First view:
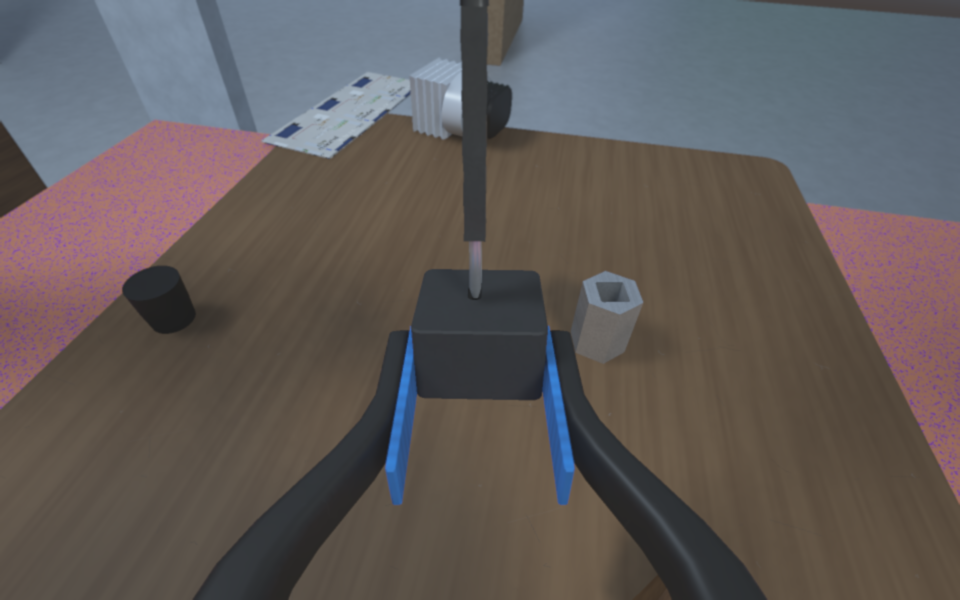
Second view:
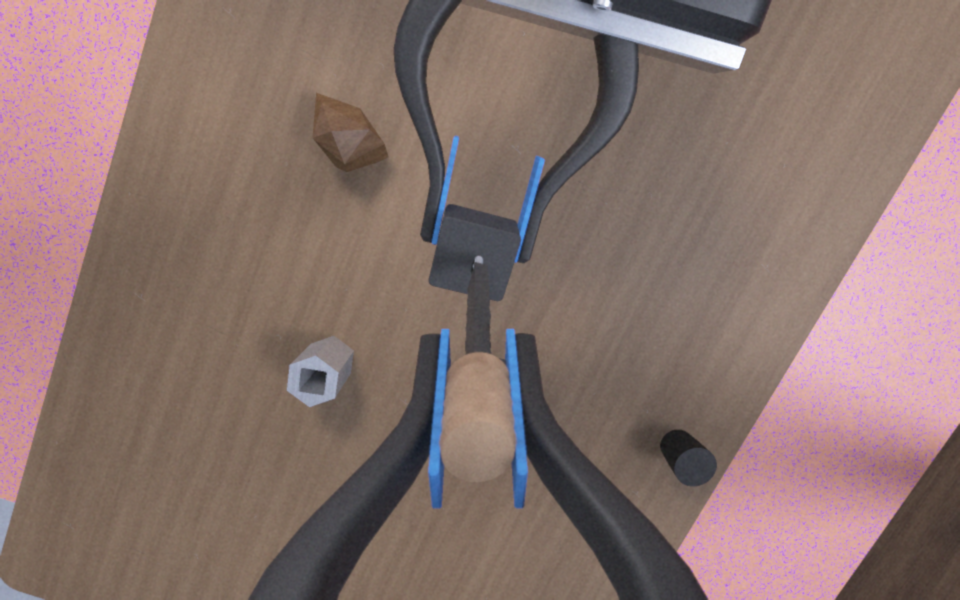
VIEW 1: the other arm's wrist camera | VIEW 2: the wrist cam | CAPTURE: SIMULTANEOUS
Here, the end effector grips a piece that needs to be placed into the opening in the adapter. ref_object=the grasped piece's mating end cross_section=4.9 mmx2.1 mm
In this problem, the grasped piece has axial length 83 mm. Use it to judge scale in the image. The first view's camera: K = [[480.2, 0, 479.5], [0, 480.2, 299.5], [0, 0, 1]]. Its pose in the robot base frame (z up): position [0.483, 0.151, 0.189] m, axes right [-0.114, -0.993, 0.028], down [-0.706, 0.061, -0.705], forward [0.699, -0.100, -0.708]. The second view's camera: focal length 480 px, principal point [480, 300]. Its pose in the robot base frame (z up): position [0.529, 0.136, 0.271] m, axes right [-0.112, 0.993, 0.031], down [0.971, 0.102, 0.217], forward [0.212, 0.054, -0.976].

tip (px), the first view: [475, 294]
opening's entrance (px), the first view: [474, 292]
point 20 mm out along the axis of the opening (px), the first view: [474, 196]
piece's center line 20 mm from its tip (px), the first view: [475, 195]
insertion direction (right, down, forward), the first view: [0.00, 0.84, 0.54]
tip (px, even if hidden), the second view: [477, 260]
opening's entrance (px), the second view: [476, 267]
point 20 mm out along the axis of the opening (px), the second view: [476, 293]
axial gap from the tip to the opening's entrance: 1.1 mm
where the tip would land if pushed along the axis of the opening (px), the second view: [477, 259]
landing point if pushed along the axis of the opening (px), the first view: [475, 299]
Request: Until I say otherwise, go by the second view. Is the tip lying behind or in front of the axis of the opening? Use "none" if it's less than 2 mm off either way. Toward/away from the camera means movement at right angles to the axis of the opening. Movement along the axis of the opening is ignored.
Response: in front
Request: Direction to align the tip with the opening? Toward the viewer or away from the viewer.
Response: away
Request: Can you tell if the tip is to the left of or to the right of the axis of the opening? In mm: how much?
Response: 0.4 mm right
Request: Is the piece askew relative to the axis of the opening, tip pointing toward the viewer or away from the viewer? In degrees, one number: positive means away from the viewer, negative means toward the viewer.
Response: 0
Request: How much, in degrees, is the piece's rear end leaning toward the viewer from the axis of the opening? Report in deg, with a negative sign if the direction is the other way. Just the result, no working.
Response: 0
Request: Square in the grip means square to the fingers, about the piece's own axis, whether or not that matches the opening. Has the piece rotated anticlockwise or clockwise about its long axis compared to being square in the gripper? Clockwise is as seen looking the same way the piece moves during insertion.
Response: clockwise
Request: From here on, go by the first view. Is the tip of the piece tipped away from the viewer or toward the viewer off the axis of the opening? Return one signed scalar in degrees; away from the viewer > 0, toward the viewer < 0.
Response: 0
